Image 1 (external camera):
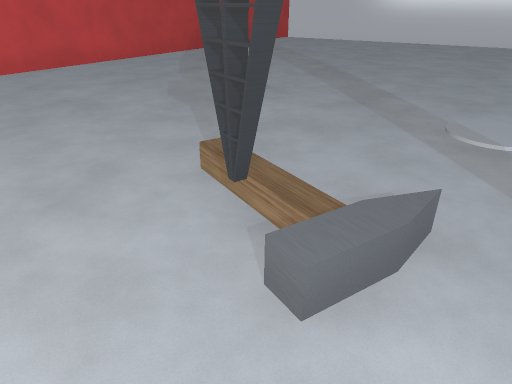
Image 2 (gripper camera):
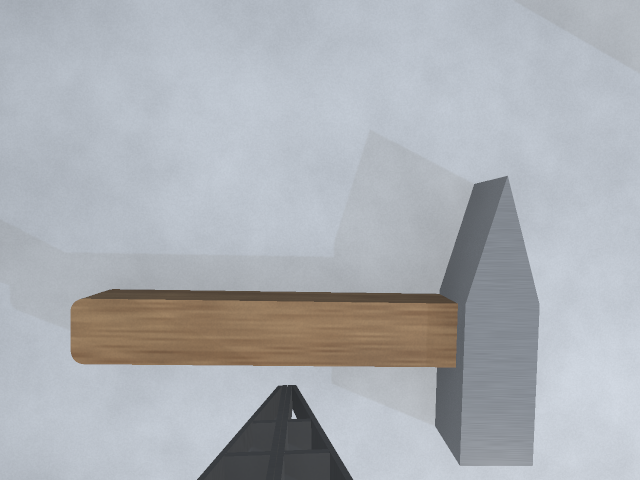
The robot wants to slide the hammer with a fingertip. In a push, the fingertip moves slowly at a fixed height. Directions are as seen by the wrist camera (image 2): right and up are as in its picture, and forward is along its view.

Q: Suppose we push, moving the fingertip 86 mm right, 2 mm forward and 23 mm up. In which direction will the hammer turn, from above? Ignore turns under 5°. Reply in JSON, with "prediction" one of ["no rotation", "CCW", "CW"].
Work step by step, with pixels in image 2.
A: The push goes from (287, 396) to (497, 338).
In image 2, it goes mostly right.
The center of mass is at (465, 338). Projected to the push's height, it's at (476, 346).
The push's line passes through the center of mass.
Pushing right, through the center of mass, slides it with almost no turn.
Answer: {"prediction": "no rotation"}
